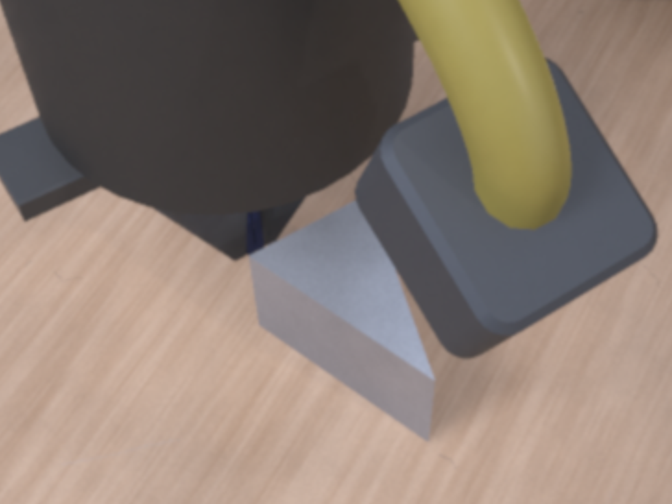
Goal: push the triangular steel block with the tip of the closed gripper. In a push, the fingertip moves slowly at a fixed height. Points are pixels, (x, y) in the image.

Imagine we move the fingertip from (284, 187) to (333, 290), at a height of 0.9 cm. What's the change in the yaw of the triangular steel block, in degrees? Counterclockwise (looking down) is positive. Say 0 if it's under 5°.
0

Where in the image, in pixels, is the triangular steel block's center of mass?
(349, 309)

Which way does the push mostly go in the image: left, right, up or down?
down
